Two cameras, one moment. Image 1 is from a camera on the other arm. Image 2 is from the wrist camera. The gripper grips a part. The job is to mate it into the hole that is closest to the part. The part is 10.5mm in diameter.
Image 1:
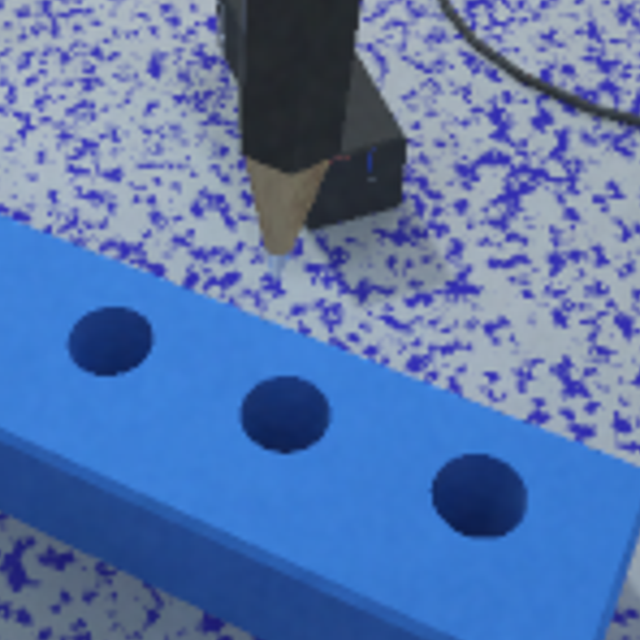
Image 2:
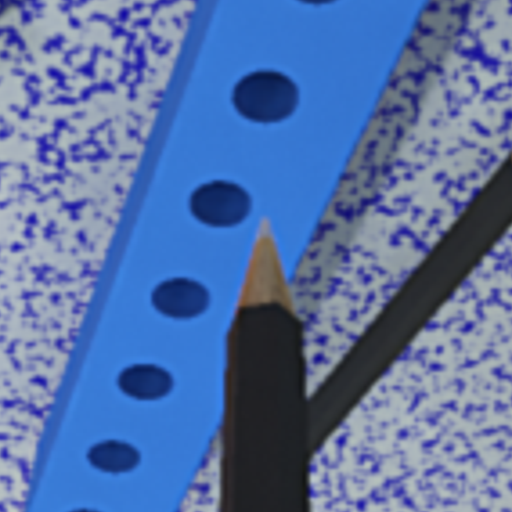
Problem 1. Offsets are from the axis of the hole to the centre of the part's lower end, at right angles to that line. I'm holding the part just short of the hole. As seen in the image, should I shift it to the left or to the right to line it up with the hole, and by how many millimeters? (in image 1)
To the right, 0.9 mm
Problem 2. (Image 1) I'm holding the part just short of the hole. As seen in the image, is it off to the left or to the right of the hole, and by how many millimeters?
To the left, 0.9 mm
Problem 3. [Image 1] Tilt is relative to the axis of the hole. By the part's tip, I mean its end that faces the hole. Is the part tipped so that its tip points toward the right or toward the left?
Its tip points toward the left.
